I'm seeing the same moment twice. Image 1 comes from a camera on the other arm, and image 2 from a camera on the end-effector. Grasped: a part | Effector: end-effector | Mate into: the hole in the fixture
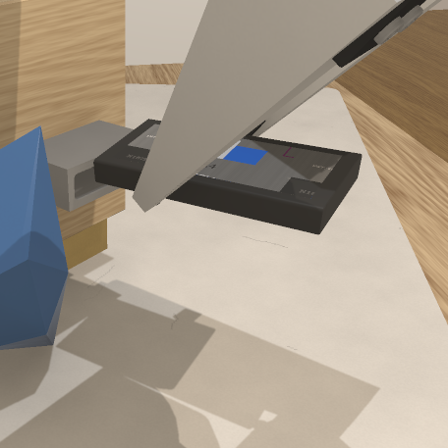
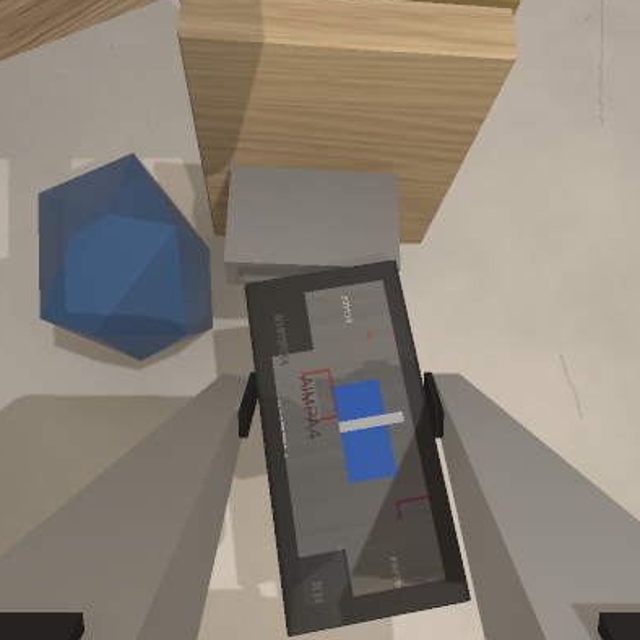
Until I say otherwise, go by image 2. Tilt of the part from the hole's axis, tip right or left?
Left

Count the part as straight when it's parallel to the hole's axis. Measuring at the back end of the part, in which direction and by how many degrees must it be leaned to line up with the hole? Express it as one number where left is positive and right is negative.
+10°

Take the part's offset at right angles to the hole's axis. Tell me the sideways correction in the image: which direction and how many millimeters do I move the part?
Left, 3 mm

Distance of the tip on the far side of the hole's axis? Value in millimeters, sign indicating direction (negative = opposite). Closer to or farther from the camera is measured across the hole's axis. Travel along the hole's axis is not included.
-9

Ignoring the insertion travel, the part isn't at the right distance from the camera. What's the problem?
It's too close to the camera.

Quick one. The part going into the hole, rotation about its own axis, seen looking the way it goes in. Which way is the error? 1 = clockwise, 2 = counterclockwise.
2

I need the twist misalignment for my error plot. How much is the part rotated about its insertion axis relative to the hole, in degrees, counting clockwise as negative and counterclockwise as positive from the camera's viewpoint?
6°

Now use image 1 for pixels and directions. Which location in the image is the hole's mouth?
[112, 171]

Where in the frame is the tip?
[123, 149]

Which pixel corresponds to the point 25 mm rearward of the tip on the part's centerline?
[184, 161]

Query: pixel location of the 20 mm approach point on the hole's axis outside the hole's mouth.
[153, 185]

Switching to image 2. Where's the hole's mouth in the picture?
[311, 276]

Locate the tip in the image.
[321, 277]

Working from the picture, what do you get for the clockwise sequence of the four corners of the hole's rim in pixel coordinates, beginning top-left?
[237, 267], [386, 272], [380, 285], [238, 280]

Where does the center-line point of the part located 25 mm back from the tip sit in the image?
[337, 372]

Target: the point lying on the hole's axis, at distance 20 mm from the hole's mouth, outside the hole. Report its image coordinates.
[310, 348]

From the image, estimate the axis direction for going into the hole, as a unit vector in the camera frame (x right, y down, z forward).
[0.00, -0.92, 0.40]

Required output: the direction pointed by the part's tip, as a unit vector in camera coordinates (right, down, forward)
[-0.17, -0.91, 0.38]

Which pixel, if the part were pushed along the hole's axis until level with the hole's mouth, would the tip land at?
[321, 263]

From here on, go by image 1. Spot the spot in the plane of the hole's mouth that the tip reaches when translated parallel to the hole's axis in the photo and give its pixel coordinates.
[115, 146]

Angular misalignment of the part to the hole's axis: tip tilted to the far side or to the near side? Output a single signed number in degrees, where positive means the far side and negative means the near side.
-8

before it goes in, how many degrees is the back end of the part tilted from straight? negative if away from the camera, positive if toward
-8°

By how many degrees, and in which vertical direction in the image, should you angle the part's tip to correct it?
5° up

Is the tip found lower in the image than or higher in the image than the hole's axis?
Higher

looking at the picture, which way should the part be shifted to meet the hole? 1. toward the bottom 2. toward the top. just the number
1
